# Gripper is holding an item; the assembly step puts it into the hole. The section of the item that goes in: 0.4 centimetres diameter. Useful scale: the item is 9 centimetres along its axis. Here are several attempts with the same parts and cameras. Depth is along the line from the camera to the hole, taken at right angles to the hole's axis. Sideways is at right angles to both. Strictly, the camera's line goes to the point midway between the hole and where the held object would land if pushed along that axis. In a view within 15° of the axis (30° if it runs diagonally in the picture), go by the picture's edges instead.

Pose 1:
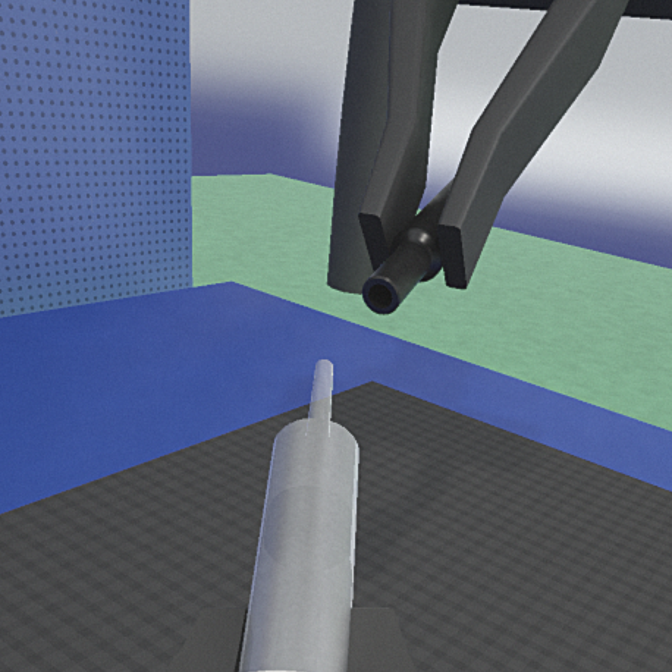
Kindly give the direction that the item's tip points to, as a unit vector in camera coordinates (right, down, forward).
[0.00, -0.73, 0.69]

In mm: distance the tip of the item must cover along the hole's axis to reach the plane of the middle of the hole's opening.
28.7 mm

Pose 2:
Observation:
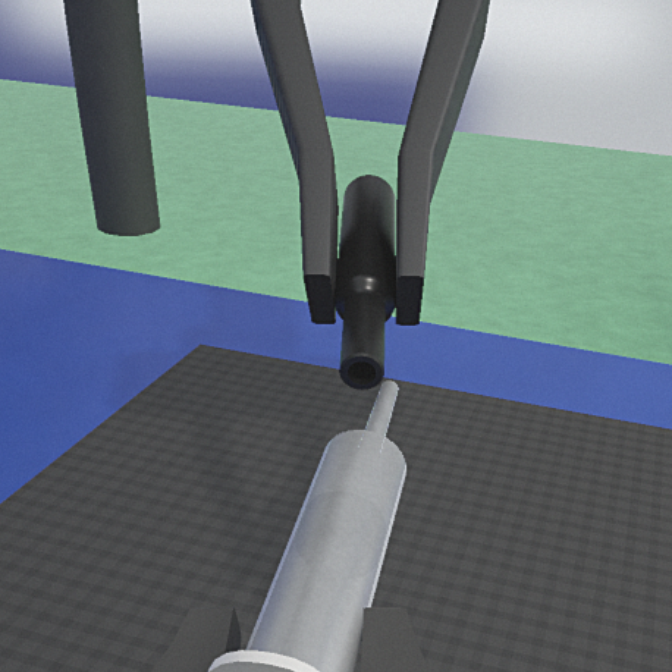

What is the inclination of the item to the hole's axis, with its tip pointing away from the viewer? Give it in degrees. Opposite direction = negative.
4

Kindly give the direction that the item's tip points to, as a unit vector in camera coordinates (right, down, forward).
[0.18, -0.66, 0.73]

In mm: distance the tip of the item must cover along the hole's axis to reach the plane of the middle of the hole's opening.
2.7 mm
